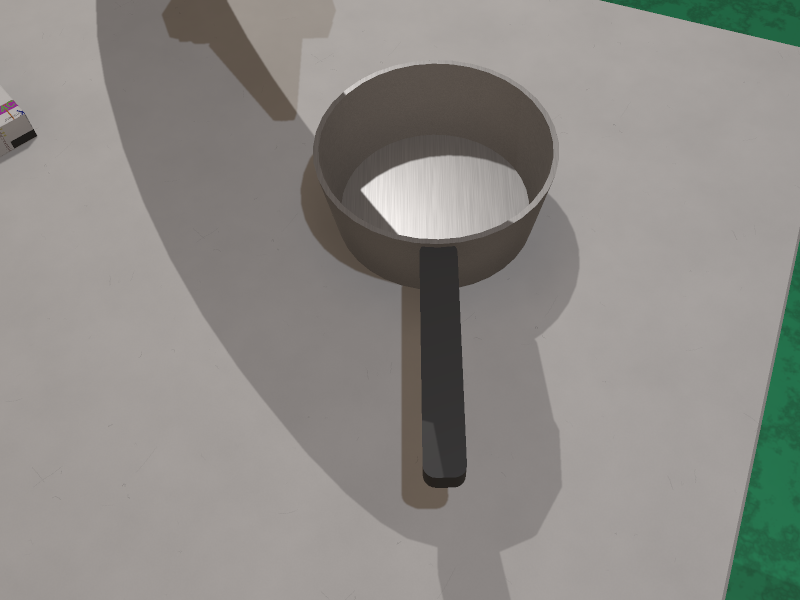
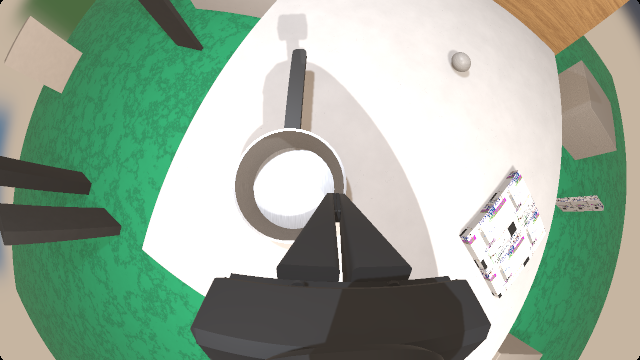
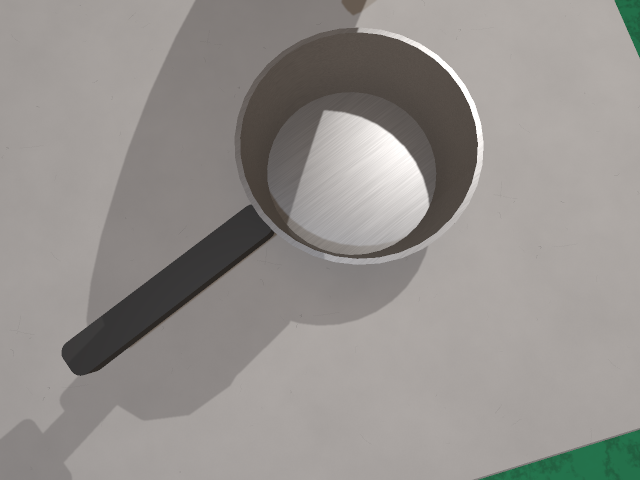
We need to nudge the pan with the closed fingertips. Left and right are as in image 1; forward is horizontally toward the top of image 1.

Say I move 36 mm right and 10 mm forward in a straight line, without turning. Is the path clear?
Yes.
